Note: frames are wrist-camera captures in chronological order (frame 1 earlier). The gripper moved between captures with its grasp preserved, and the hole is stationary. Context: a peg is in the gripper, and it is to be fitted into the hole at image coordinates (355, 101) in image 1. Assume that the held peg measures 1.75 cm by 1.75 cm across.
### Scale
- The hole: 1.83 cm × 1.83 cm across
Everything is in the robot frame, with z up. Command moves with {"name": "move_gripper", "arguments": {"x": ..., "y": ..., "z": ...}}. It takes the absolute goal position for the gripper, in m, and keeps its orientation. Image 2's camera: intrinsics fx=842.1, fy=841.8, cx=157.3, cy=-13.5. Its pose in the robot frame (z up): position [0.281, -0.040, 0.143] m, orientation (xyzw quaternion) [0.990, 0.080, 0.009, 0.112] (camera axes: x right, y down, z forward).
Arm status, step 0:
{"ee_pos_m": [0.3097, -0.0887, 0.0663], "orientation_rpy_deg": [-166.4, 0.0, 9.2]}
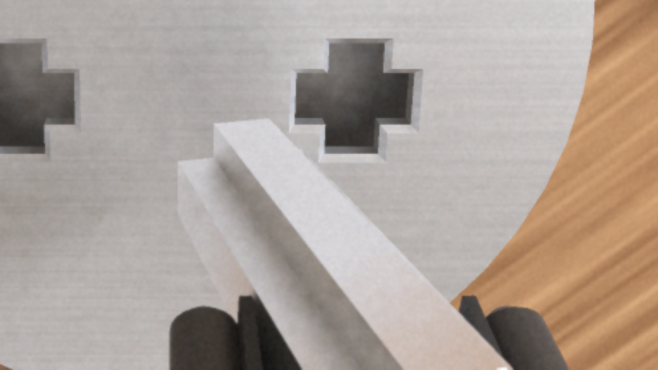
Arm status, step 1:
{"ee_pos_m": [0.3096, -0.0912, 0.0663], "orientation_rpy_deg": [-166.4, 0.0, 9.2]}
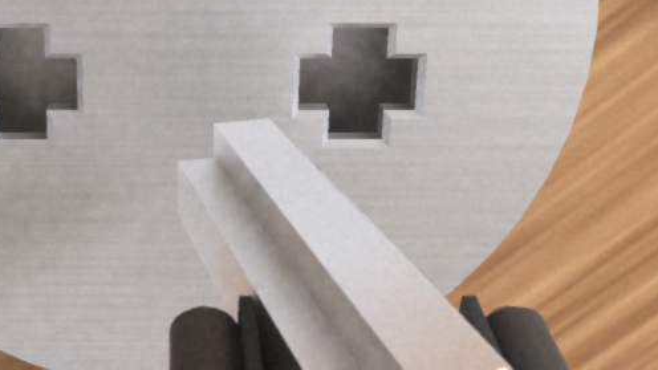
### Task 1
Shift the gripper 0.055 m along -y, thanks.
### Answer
{"name": "move_gripper", "arguments": {"x": 0.3096, "y": -0.1462, "z": 0.0663}}
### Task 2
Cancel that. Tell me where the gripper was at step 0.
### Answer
[0.3097, -0.0887, 0.0663]
